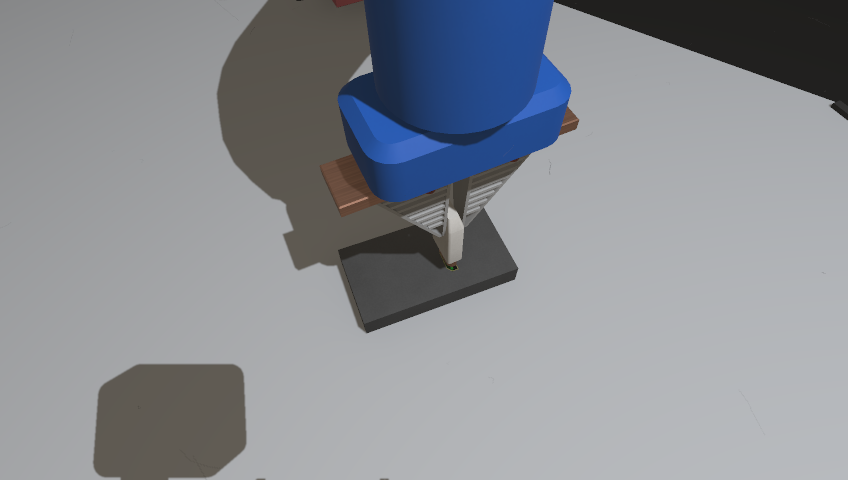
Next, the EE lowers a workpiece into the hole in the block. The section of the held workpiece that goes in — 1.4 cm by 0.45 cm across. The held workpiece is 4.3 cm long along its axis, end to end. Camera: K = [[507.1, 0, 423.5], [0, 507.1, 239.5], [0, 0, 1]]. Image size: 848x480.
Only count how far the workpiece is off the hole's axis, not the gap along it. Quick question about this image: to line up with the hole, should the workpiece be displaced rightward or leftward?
It should be displaced rightward.

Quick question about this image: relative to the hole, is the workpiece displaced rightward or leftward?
It's displaced leftward.

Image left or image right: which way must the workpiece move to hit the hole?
Image right
